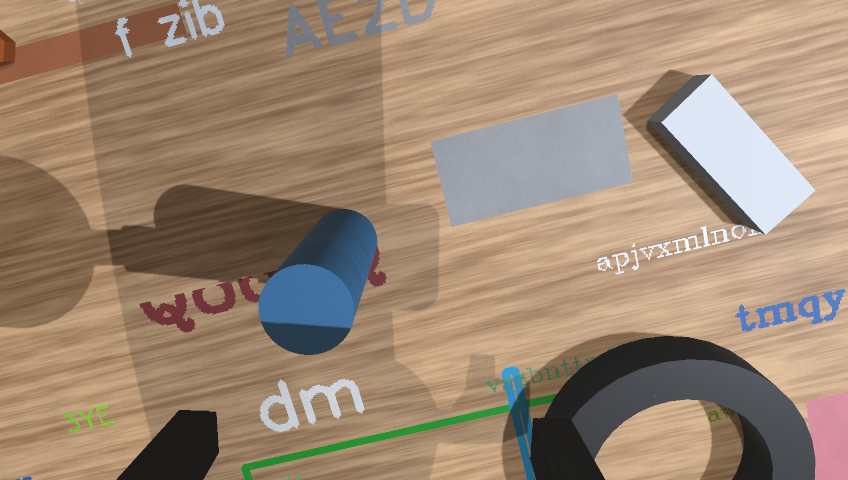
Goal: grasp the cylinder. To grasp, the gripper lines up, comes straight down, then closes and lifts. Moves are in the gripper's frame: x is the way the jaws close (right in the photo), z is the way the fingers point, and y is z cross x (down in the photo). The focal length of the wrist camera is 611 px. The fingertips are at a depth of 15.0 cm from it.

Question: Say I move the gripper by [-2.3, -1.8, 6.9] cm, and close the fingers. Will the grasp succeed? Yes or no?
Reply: Yes

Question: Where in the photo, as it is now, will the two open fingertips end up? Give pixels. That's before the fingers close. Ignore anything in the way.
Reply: [215, 276] and [436, 281]

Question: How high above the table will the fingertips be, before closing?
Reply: 4.4 cm

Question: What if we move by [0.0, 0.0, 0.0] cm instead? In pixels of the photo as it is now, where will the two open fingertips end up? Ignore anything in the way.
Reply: [218, 432] and [531, 438]

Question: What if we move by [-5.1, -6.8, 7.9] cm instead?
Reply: [133, 127] and [356, 132]

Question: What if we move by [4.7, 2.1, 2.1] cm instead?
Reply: [408, 461] and [676, 467]

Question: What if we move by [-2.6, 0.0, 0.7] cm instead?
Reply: [126, 415] and [426, 422]

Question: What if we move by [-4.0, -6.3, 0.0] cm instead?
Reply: [21, 174] and [368, 182]
